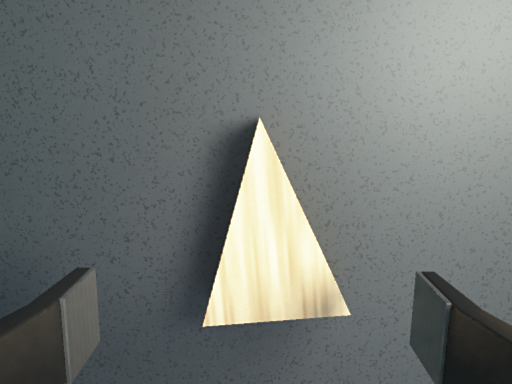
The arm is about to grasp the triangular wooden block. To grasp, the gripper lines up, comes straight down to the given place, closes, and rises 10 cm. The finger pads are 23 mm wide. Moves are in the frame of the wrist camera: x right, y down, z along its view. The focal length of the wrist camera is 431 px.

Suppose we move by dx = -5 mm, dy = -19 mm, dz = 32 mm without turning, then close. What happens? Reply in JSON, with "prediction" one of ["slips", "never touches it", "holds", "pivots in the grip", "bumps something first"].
{"prediction": "holds"}

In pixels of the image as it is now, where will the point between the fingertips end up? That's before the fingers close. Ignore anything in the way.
(240, 229)

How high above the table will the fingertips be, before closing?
14 mm
